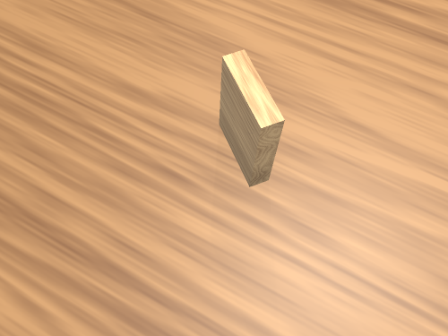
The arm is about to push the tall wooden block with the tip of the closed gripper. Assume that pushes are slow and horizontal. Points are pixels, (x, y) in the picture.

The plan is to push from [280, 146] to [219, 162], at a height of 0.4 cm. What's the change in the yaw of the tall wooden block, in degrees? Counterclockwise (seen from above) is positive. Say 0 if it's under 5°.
-52
